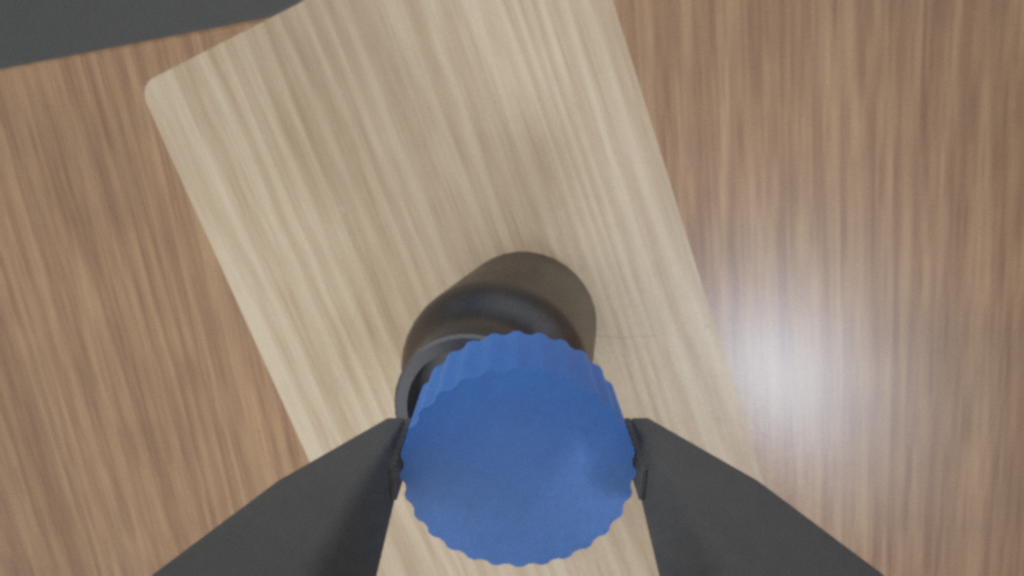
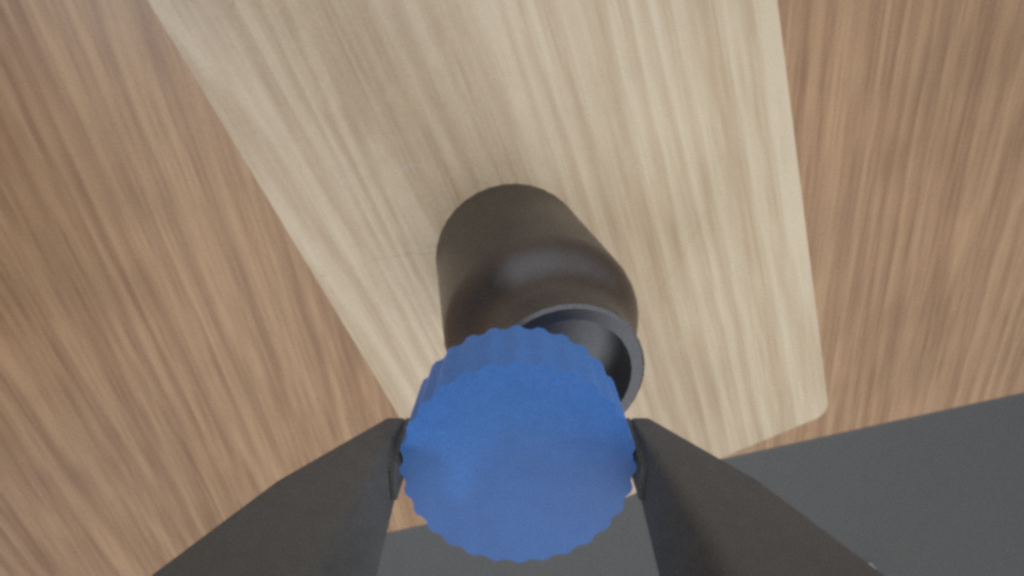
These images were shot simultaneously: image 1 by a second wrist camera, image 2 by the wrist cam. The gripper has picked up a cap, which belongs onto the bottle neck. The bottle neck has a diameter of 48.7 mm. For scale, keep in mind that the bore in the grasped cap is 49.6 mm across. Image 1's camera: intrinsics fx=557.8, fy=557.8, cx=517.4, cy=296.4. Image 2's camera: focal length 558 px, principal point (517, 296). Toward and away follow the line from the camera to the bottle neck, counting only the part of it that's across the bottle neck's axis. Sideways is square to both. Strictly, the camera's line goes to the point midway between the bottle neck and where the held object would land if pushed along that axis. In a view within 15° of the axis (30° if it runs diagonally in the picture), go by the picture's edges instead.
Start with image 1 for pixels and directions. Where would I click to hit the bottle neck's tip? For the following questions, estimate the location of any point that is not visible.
(470, 413)
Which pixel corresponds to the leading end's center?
(517, 425)
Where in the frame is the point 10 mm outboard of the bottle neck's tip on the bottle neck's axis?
(461, 428)
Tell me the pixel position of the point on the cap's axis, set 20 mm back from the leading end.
(517, 472)
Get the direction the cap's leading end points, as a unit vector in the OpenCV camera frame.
[0.00, -0.33, 0.94]
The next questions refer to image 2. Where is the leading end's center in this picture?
(517, 421)
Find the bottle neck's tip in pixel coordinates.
(566, 380)
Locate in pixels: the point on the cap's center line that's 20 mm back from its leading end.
(517, 466)
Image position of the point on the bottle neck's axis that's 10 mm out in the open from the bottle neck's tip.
(574, 400)
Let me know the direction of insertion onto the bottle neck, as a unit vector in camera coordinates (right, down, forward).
[-0.17, -0.42, 0.89]
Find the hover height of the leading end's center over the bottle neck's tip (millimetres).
12 mm
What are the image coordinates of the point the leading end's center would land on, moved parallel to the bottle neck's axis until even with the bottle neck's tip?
(510, 395)
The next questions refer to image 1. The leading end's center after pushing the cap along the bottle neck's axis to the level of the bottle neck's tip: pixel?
(524, 407)
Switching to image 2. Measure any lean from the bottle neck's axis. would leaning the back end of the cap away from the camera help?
yes
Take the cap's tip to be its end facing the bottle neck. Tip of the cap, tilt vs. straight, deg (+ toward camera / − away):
-9°
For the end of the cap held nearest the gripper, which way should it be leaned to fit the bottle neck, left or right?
right
